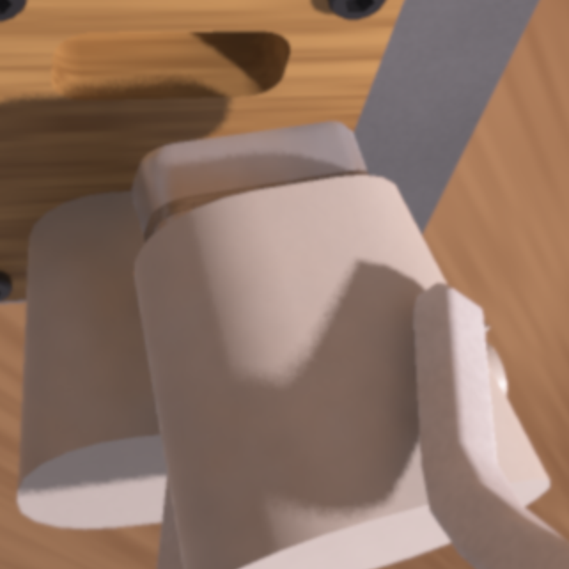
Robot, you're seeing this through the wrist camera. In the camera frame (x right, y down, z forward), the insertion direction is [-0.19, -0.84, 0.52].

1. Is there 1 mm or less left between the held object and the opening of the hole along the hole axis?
No
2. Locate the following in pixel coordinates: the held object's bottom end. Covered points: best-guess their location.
[241, 155]
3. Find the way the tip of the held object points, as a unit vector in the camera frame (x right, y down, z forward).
[-0.32, -0.87, 0.38]
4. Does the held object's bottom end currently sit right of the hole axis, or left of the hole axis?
Right
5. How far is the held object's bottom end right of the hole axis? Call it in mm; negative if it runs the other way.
5.3
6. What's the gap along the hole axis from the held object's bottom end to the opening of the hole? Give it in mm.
11.2 mm
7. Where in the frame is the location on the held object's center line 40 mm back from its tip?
[373, 545]
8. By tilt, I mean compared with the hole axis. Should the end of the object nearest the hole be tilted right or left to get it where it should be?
right
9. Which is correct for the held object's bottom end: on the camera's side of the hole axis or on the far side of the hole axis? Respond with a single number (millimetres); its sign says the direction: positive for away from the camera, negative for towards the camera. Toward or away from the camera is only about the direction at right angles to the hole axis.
1.3
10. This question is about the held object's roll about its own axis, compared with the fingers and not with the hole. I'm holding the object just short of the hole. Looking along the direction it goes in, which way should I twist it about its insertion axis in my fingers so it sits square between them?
Clockwise
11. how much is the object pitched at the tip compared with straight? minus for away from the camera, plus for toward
+8°
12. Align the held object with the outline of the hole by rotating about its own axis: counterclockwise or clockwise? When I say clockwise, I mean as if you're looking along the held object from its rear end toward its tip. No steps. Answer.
Counterclockwise
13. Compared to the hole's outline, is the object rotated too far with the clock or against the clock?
with
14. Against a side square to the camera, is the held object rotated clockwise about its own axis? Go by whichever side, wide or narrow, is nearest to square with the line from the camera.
Yes
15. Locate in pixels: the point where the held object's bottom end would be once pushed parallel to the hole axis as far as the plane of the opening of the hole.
[224, 65]
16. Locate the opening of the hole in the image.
[172, 66]
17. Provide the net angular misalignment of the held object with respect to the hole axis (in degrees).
11°
